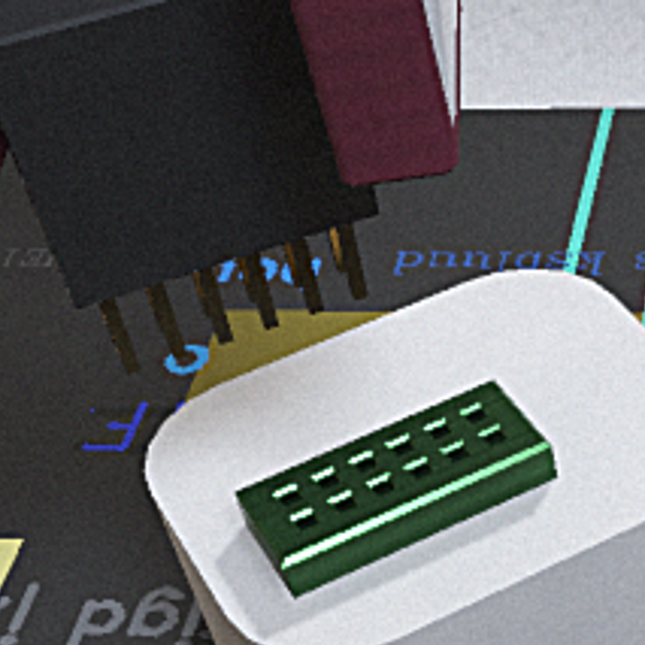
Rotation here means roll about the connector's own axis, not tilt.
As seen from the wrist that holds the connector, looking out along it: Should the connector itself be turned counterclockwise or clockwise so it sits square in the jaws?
Clockwise
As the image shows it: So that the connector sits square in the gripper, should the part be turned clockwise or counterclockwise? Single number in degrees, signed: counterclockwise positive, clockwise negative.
-21
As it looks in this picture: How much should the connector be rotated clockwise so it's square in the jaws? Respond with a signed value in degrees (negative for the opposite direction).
21
